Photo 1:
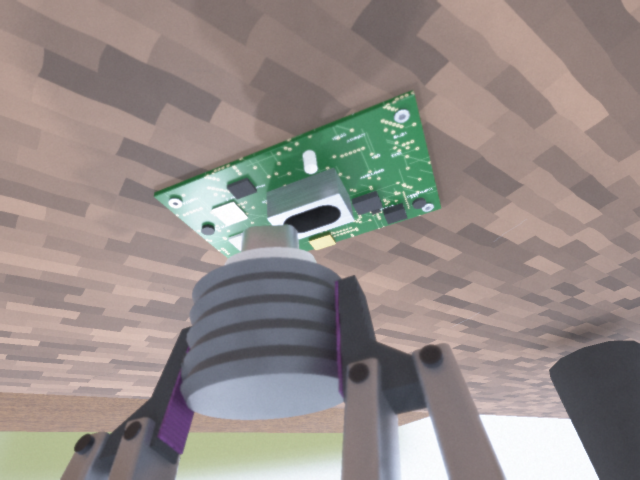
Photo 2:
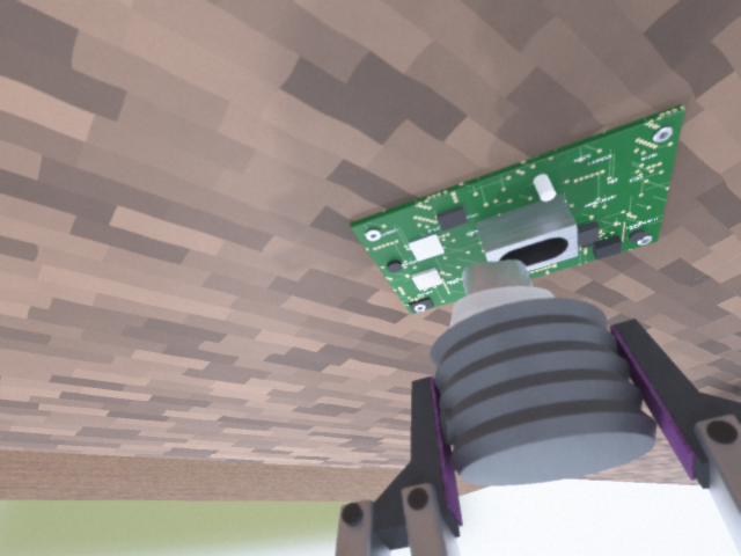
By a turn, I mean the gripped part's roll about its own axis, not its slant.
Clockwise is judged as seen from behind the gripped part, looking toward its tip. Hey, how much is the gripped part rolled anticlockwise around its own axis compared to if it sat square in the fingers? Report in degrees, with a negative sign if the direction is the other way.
-23
